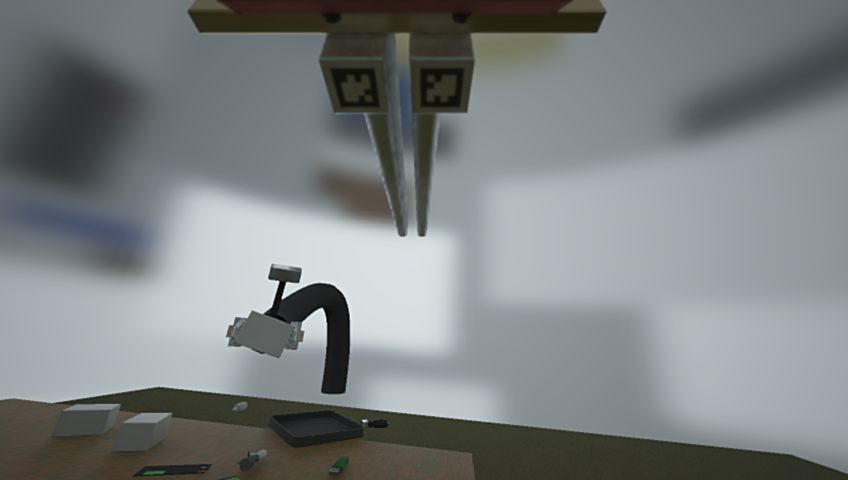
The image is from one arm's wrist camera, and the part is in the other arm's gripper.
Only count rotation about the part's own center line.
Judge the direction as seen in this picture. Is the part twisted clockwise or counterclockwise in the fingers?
Clockwise
